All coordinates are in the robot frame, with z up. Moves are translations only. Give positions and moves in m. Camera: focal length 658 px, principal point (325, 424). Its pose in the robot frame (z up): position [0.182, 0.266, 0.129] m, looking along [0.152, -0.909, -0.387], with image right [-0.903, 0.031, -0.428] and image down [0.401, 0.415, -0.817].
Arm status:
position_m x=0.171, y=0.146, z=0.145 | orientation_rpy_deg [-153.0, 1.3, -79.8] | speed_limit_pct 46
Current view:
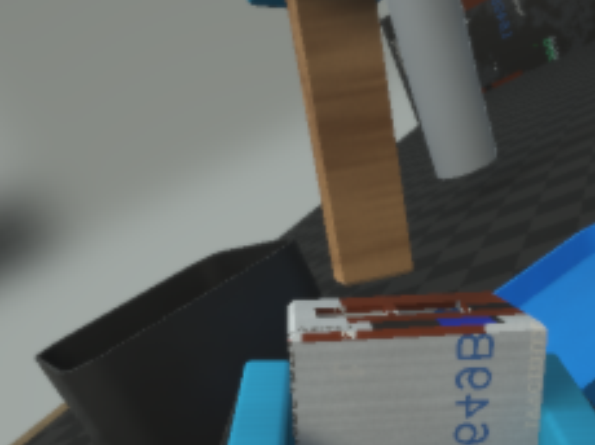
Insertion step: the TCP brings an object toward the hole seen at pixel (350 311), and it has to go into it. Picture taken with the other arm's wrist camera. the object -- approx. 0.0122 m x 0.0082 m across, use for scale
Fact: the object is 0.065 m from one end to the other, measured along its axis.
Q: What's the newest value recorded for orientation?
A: [-153.0, 1.3, -79.8]

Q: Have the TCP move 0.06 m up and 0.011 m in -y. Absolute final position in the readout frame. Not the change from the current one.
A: x=0.171, y=0.135, z=0.205
